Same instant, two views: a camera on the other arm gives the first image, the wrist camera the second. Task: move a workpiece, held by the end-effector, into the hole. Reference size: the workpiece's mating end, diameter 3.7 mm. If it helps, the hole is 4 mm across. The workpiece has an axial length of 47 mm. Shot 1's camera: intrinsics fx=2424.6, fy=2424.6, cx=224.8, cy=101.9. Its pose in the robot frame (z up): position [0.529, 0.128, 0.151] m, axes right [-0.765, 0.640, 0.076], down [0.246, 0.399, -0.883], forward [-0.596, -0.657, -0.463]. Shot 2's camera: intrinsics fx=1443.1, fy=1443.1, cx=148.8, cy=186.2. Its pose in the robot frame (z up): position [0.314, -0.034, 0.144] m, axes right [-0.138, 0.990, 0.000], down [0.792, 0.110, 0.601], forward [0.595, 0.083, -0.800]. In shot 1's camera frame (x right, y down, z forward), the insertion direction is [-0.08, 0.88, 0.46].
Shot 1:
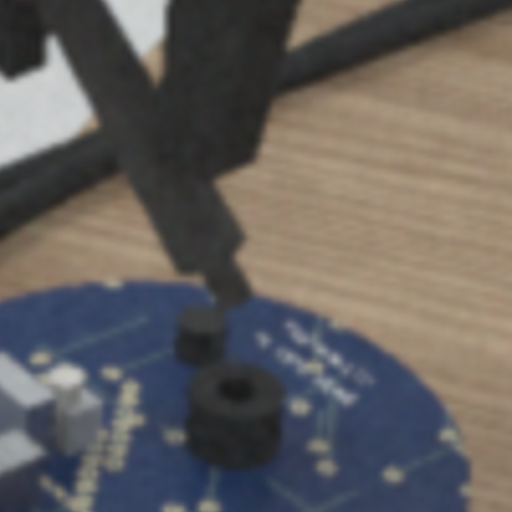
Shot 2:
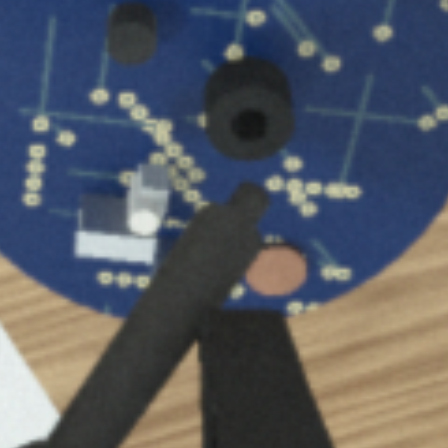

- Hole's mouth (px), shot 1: (237, 389)
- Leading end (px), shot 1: (237, 300)
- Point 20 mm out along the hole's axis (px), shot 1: (254, 207)
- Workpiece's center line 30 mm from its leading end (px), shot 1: (82, 23)
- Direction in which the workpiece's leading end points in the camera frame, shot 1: [0.46, 0.85, 0.25]
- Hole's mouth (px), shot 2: (249, 125)
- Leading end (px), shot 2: (254, 194)
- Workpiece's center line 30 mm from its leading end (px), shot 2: (93, 426)
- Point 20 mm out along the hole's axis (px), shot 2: (261, 247)
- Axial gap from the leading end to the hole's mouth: 0.0104 m
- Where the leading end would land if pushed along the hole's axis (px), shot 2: (248, 134)
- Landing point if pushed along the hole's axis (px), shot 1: (228, 393)
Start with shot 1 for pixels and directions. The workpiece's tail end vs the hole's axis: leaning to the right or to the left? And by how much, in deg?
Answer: Left, 33°
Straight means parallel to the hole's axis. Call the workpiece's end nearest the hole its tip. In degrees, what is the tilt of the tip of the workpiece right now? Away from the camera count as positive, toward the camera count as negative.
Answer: -10°
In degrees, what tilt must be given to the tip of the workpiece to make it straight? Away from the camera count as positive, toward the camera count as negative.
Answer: +10°
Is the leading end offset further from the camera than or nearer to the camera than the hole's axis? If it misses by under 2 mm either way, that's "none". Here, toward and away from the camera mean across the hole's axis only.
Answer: none
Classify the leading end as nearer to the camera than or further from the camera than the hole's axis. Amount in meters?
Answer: Nearer, 0.0009 m
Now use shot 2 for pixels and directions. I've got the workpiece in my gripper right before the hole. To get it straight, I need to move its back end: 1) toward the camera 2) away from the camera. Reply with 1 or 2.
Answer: 1
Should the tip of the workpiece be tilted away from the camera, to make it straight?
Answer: Yes
